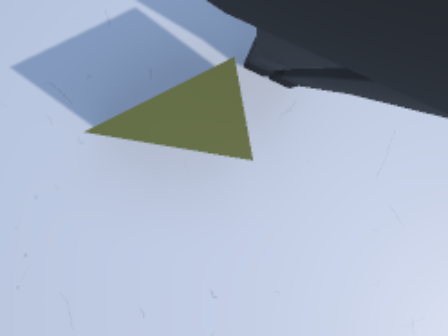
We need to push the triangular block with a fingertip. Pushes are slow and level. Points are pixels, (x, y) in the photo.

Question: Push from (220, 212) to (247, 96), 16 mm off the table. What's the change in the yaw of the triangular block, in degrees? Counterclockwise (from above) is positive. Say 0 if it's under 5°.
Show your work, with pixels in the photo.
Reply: In the photo, it goes mostly up.
The center of mass is at (187, 117).
The push's line passes right of the center of mass.
Pushing up, right of the center of mass, turns it counterclockwise.
Answer: 60
